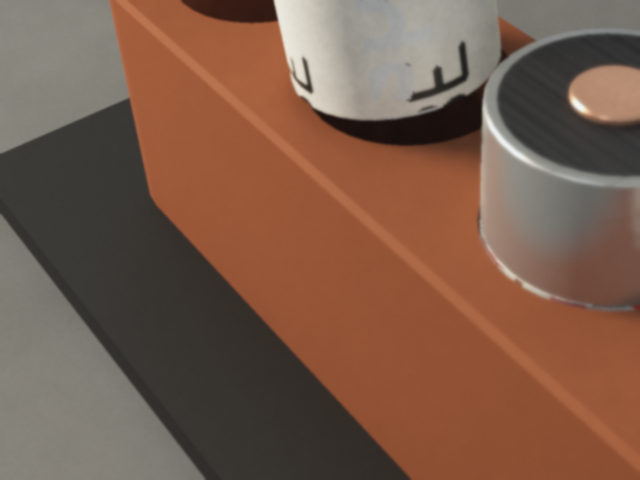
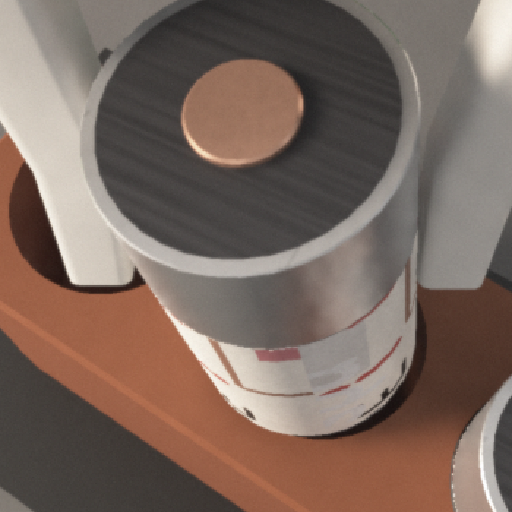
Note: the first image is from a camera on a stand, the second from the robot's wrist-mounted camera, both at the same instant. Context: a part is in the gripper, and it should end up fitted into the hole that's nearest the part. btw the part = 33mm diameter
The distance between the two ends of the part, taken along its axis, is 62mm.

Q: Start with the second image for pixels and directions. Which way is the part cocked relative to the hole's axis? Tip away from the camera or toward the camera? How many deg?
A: 1° toward
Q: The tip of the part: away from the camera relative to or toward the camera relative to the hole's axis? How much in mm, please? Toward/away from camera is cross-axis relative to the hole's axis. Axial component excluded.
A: 1.0 mm toward
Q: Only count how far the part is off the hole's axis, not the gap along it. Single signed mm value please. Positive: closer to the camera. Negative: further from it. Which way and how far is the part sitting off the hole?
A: 1.0
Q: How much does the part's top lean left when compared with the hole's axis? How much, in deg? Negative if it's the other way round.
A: 7
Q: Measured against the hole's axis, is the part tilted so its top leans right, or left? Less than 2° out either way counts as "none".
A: Left
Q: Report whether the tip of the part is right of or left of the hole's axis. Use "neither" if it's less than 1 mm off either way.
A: Left
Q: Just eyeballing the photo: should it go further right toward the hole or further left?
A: It should go further right.
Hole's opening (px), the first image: (410, 79)
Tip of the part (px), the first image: (395, 62)
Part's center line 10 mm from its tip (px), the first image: (386, 6)
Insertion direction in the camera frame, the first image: [0.07, 0.73, 0.68]
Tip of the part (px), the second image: (307, 333)
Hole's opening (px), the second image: (320, 335)
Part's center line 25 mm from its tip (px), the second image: (288, 268)
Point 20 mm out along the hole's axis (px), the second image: (325, 290)
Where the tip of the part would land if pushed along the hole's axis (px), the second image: (307, 339)
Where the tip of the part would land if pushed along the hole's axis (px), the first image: (396, 79)
